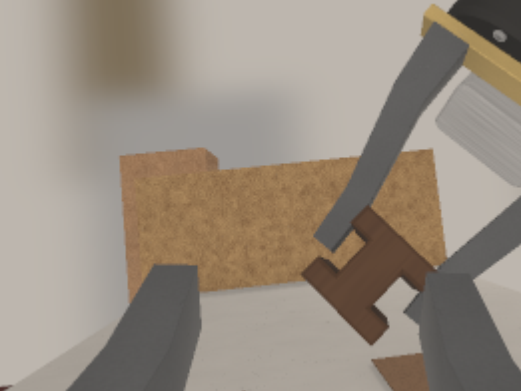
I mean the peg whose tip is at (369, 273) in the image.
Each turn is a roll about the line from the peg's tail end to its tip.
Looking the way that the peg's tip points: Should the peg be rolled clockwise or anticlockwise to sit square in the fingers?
Clockwise
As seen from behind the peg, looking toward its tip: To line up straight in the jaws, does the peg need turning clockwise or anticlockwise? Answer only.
Clockwise
